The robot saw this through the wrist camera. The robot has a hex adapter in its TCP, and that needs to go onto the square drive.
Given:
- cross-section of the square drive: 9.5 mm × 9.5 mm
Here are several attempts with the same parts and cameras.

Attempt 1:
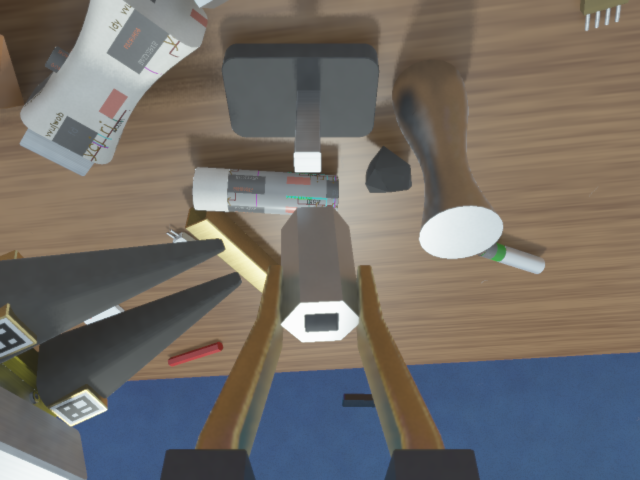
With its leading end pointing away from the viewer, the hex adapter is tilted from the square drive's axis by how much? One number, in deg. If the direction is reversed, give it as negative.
+3
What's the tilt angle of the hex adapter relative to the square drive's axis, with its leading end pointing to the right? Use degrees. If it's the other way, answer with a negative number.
-3

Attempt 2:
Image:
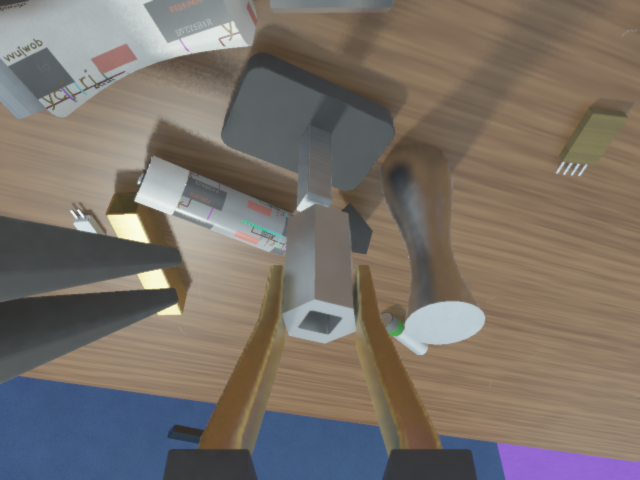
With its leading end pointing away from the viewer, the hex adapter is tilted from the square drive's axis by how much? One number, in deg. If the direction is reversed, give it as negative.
0
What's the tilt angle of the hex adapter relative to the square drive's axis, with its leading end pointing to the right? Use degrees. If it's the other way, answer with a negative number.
0

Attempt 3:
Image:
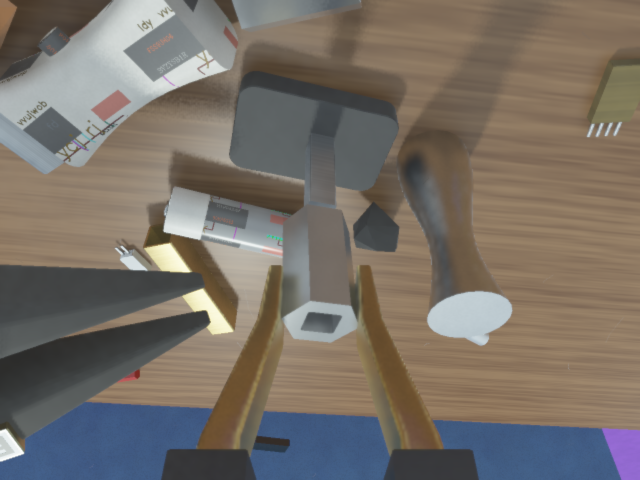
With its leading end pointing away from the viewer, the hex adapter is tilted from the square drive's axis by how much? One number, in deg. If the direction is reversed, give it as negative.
0
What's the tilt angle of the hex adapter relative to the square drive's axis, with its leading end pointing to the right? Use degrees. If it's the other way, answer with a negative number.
-2

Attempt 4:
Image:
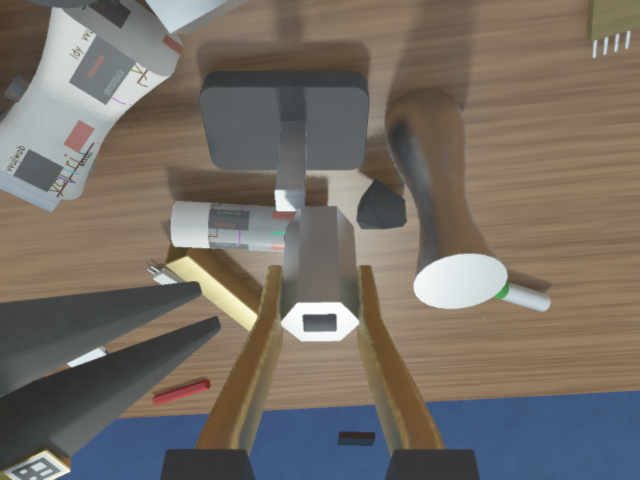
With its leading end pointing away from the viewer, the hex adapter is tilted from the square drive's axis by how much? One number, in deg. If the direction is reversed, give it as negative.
0
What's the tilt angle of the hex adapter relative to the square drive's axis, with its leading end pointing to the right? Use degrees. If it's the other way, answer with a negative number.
0
